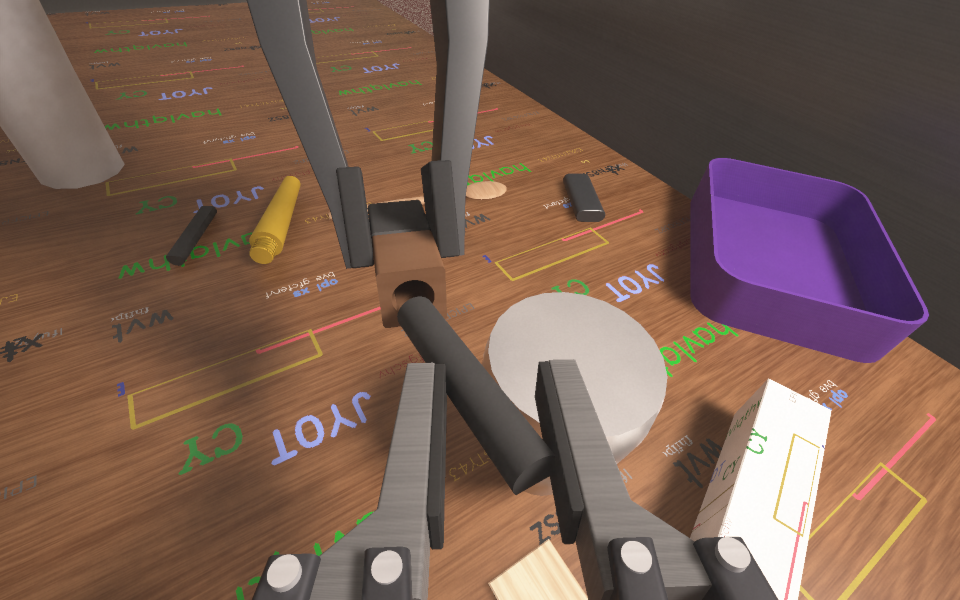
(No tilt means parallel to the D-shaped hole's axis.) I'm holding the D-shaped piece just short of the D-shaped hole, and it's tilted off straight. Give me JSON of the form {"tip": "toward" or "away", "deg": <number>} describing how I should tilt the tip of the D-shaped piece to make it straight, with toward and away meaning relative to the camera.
{"tip": "away", "deg": 2}
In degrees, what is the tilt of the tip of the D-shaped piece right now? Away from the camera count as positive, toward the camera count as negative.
-2°
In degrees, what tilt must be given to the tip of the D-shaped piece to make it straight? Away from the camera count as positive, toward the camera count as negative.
+2°
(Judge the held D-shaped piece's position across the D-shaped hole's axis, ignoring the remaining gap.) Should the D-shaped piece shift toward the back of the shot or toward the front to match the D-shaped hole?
Toward the front
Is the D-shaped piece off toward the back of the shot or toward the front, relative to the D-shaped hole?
Toward the back
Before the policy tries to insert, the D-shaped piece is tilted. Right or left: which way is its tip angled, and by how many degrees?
Left, 16 degrees
